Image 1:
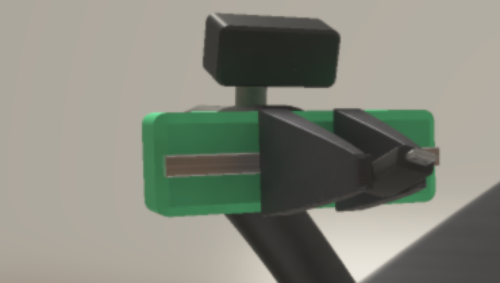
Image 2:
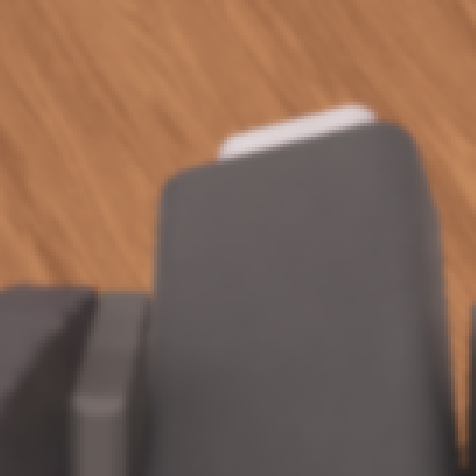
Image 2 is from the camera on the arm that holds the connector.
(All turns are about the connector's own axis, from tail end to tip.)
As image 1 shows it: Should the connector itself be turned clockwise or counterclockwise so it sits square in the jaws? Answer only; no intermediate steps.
Counterclockwise

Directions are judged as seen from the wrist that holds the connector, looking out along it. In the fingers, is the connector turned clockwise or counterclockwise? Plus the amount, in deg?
17° counterclockwise

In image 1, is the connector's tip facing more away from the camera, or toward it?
Toward

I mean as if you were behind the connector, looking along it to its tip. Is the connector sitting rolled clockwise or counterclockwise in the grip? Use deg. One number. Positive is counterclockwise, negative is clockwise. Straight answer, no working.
17

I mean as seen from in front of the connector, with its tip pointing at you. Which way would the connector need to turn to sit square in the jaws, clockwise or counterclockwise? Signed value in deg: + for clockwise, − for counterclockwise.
-17
